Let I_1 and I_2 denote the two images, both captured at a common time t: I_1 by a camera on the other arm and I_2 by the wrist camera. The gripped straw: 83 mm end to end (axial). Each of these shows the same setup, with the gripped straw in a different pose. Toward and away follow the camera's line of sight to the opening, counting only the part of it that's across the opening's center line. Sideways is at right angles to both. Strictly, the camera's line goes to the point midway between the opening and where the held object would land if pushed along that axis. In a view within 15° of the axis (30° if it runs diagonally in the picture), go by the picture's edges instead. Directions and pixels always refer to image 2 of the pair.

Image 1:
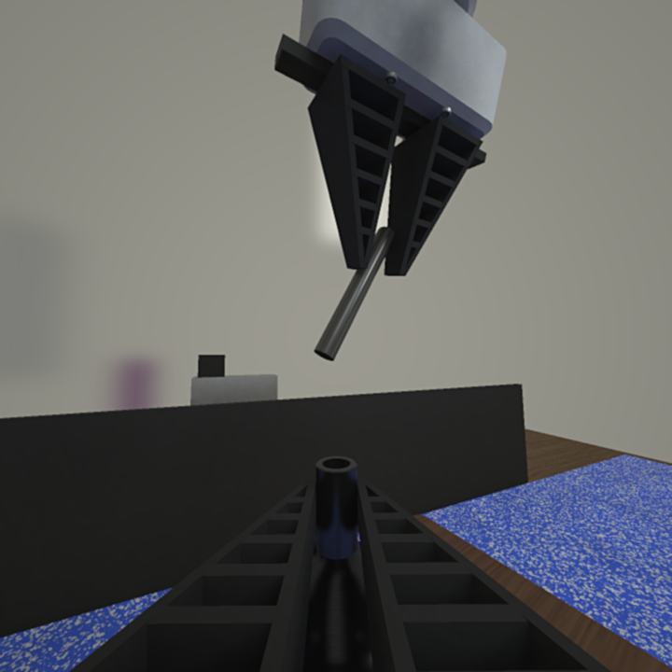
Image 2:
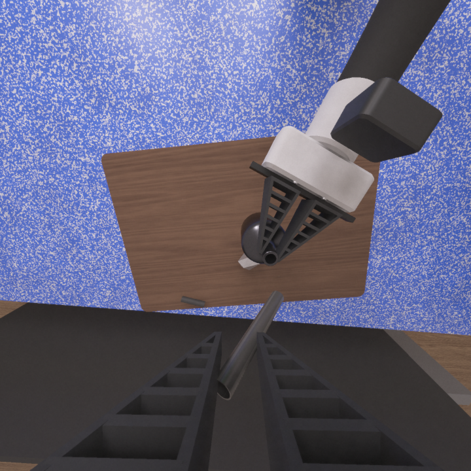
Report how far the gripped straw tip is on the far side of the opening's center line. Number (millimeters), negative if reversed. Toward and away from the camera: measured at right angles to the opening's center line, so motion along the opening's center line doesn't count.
13
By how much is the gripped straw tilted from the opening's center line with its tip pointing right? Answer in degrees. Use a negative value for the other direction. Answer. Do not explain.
28
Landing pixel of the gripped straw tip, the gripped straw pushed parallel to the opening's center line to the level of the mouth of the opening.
(269, 270)

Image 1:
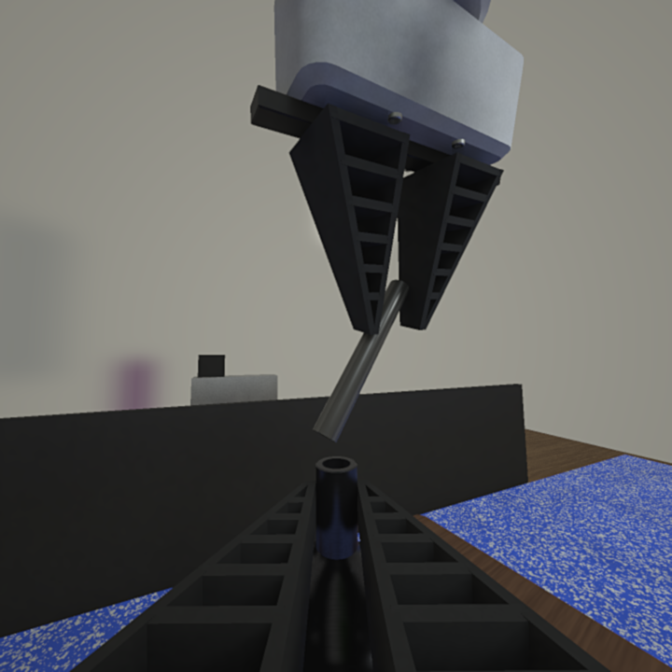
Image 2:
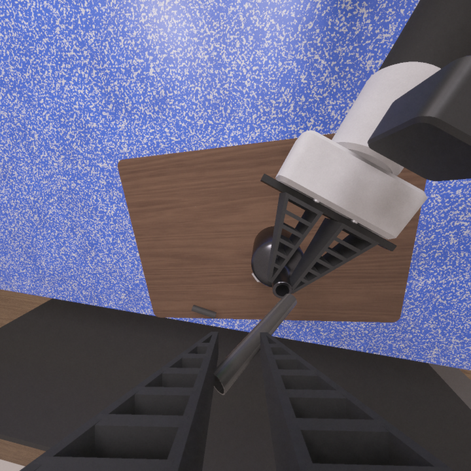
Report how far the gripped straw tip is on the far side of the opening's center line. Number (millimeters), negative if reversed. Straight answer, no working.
2
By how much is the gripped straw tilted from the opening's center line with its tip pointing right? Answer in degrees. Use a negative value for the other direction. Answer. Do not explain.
32
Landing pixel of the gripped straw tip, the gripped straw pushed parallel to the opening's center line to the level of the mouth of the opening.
(288, 291)
